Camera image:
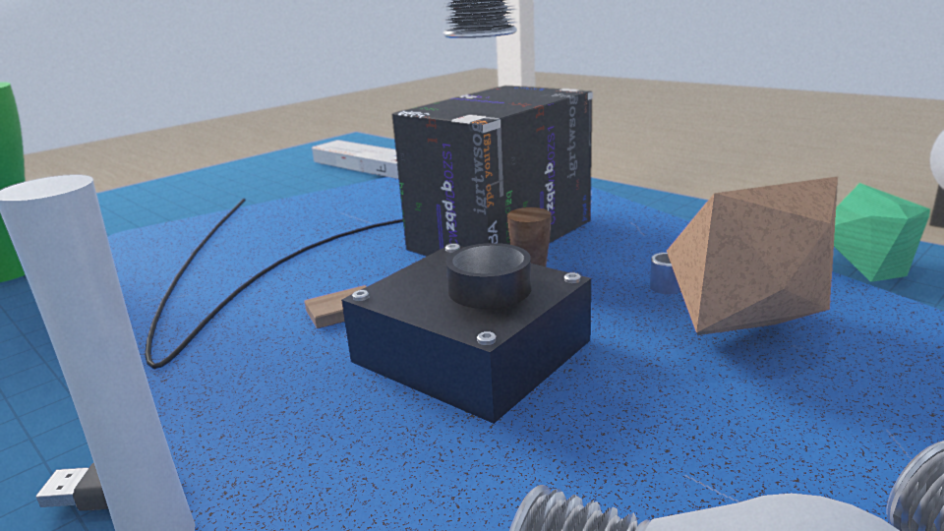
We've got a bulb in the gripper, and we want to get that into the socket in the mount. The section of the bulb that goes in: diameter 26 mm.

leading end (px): (480, 34)
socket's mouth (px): (488, 258)
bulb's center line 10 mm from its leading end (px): (478, 2)
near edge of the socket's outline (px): (488, 273)
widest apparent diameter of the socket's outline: 71 px
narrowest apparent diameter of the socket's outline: 28 px
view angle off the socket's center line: 67 degrees
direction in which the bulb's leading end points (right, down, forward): [0.06, 0.92, 0.40]
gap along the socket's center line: 82.4 mm
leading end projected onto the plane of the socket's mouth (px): (491, 260)
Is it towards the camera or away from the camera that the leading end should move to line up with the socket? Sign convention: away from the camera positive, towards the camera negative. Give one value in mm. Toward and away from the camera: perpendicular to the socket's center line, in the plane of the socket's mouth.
+1.3
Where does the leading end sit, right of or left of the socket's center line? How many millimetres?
1.3 mm right
